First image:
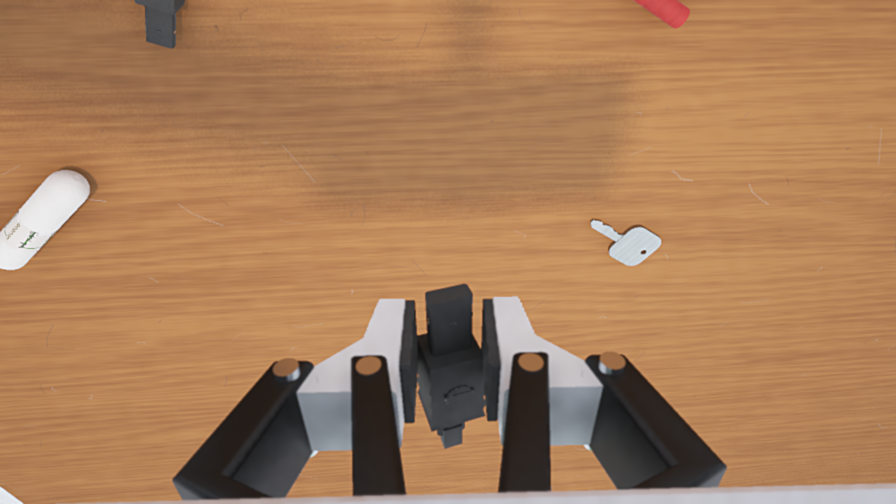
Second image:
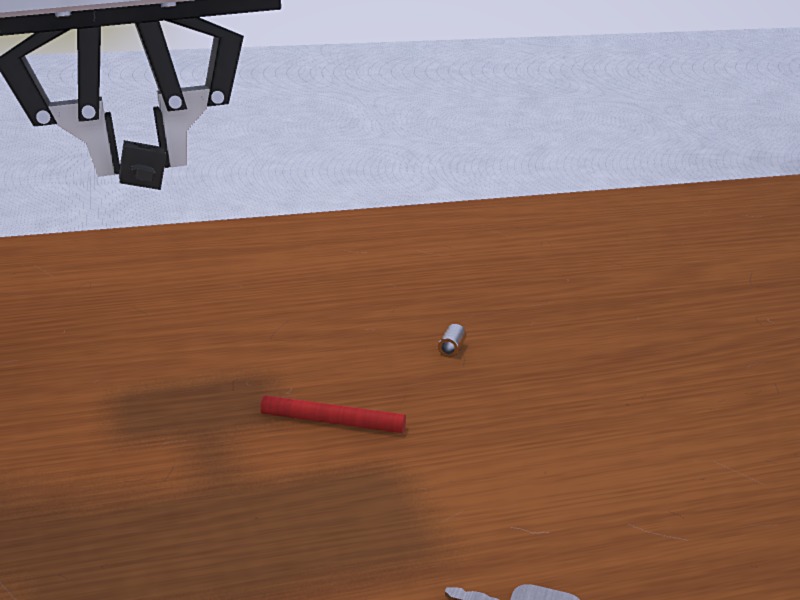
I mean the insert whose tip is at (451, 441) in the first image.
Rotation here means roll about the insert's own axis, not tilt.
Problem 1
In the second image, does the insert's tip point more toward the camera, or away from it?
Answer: toward

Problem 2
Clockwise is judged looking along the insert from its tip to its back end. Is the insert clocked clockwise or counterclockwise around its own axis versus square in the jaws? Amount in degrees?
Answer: clockwise, 18°

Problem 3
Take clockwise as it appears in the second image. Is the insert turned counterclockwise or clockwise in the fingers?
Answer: clockwise

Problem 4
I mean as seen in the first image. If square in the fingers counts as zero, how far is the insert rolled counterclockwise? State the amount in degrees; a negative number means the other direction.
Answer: 18
